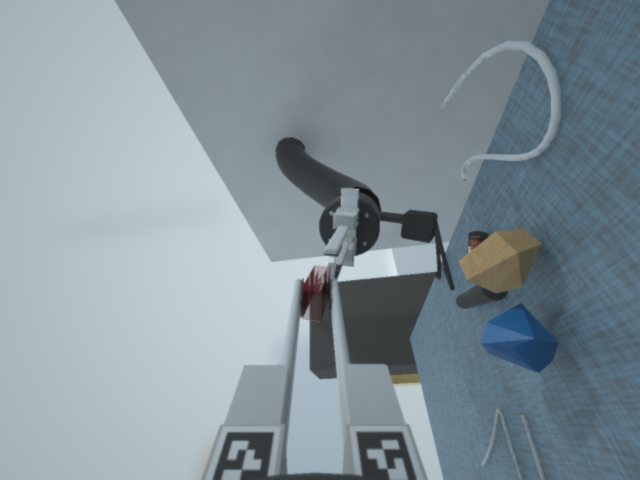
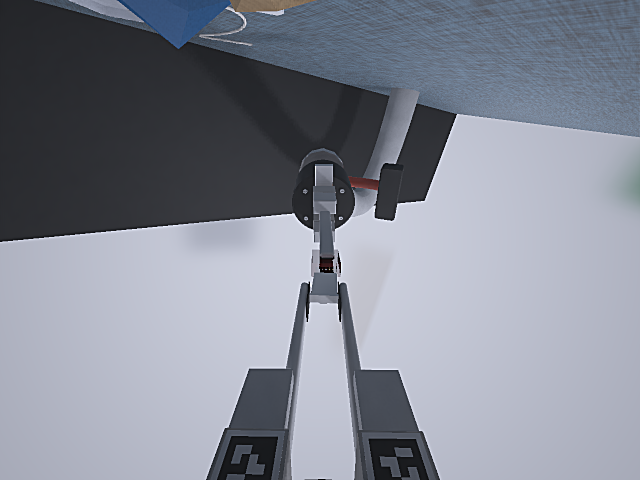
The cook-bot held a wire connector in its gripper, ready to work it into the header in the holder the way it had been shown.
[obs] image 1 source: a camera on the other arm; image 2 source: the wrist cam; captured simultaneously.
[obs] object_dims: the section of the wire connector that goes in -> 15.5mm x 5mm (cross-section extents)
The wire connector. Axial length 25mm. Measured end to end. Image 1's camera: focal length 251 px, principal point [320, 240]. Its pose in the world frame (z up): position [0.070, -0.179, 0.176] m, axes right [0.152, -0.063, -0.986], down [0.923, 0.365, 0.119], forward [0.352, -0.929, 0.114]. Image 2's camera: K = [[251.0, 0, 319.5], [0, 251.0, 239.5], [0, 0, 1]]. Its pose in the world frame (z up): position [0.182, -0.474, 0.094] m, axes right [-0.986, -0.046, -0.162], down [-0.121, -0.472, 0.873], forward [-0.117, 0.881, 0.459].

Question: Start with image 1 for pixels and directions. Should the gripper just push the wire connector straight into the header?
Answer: Not yet. Tilt the wire connector's rear end 5° to the right and 7° nearer to the camera, pivoting on its tip. Move the wire connector 3 mm to the left. Then slide it straight in.
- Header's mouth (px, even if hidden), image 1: [322, 280]
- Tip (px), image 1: [330, 272]
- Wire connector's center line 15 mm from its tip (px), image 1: [331, 265]
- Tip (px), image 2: [325, 275]
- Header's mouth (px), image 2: [326, 270]
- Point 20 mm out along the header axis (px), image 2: [327, 283]
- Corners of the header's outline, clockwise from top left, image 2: [315, 267], [337, 266], [336, 273], [315, 273]
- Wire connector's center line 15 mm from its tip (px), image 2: [324, 289]
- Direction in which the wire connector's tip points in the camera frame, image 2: [0.07, -0.43, 0.90]
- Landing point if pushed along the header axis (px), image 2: [324, 266]
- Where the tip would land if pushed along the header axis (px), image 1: [326, 282]
